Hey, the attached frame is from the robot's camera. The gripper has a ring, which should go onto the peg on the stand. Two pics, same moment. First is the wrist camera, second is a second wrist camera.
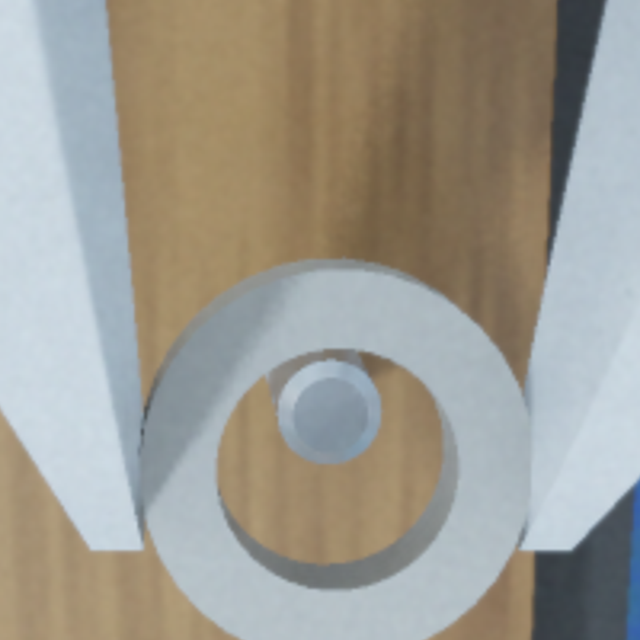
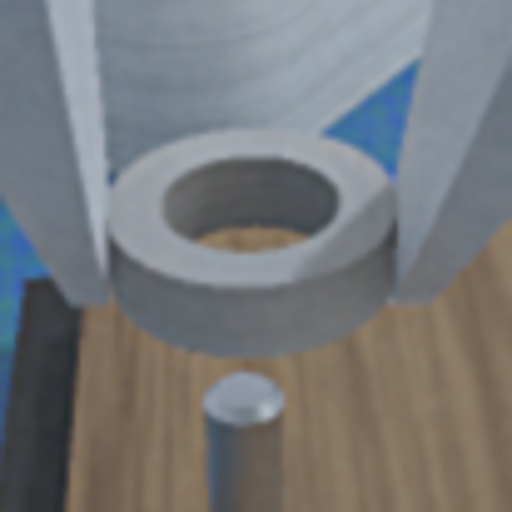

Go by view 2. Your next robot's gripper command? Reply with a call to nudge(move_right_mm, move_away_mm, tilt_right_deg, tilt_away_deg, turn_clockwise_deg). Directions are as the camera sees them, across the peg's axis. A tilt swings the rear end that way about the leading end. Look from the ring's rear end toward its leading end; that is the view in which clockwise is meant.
nudge(-1.1, 0.2, 0, 2, 0)
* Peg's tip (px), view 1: (330,415)
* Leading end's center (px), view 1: (328,450)
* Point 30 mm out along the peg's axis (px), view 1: (372,523)
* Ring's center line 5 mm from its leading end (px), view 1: (334,465)
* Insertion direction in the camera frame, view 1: [-0.04, -0.36, 0.93]
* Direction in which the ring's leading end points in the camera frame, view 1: [-0.05, -0.33, 0.94]
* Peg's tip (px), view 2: (243,390)
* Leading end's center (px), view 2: (252,275)
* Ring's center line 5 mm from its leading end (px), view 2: (251,223)
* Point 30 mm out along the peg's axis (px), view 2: (233,73)
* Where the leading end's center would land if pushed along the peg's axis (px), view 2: (255,391)
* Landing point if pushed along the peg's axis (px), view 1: (314,412)
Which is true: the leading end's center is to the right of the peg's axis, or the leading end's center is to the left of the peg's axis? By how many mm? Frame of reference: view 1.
Left, 1.1 mm
